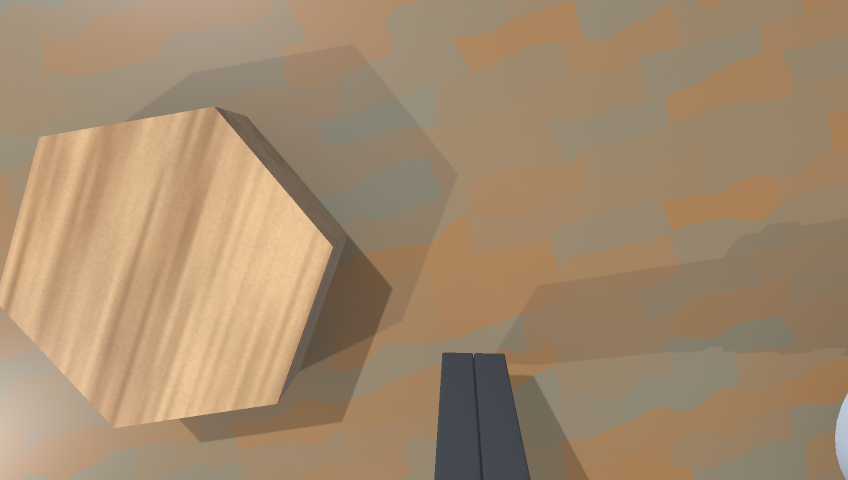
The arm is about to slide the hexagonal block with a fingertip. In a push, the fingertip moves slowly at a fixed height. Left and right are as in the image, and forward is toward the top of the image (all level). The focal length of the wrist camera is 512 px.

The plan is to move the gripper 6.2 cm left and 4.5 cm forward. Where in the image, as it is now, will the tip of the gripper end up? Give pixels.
(213, 195)

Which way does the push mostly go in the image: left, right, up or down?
left

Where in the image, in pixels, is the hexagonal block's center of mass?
(182, 266)

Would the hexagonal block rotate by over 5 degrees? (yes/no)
yes

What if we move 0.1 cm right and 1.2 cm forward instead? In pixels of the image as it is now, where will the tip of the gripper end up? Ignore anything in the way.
(478, 331)
